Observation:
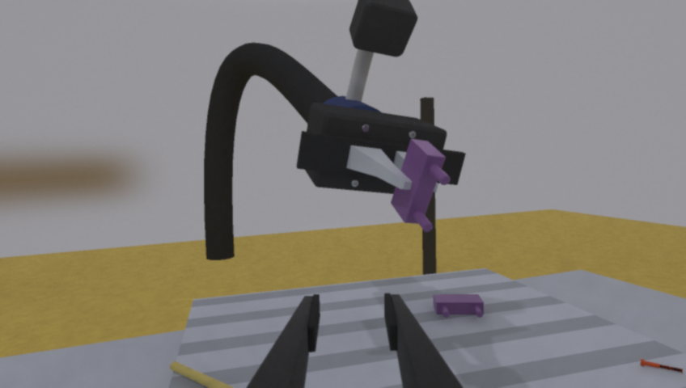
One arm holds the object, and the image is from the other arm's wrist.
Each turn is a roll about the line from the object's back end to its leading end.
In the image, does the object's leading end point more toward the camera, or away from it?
Toward
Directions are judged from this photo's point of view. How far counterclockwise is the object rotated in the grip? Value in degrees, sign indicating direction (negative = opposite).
-1
